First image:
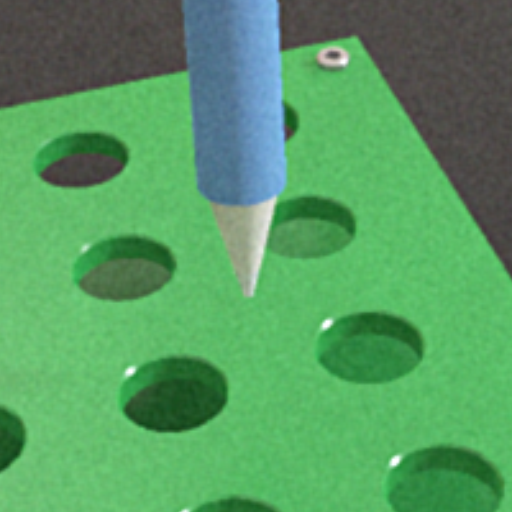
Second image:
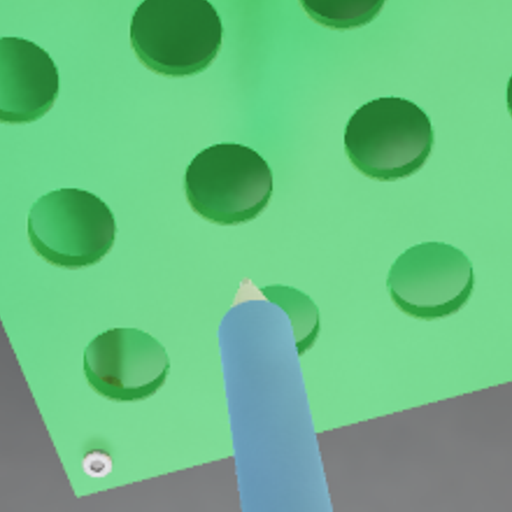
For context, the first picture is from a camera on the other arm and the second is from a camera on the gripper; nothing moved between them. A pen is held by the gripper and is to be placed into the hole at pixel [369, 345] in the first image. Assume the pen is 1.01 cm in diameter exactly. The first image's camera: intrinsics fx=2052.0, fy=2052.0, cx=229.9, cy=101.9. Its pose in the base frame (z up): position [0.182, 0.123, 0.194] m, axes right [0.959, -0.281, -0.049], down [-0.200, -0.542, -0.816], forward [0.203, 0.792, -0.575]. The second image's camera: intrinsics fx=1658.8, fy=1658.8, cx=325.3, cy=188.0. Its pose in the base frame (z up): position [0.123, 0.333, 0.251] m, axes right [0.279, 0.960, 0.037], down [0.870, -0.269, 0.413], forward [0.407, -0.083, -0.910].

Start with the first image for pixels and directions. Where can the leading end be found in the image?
[248, 294]
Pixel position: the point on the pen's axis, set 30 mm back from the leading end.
[234, 69]
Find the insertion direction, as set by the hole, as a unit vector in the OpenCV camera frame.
[0.05, 0.82, 0.58]
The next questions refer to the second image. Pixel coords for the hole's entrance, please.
[277, 323]
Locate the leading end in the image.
[245, 280]
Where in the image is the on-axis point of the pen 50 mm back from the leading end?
[280, 476]
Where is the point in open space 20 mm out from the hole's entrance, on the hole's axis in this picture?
[278, 391]
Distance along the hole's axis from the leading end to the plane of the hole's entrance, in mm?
12.6 mm
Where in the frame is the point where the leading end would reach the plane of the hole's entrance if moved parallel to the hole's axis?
[246, 241]
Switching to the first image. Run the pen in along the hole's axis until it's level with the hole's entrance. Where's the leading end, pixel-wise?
[252, 375]
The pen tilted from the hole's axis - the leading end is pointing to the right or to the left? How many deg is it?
right, 0.4°
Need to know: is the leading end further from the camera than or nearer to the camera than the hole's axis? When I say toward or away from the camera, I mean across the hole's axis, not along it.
nearer
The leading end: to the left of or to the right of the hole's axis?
left
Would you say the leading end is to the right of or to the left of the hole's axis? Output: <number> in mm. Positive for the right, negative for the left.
-14.1
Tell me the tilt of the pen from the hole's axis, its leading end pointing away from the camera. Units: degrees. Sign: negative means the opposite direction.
-5.1
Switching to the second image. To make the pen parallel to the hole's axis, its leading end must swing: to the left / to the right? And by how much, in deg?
right, 5.1°
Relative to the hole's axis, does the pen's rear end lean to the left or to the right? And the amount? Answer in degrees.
right, 5.1°
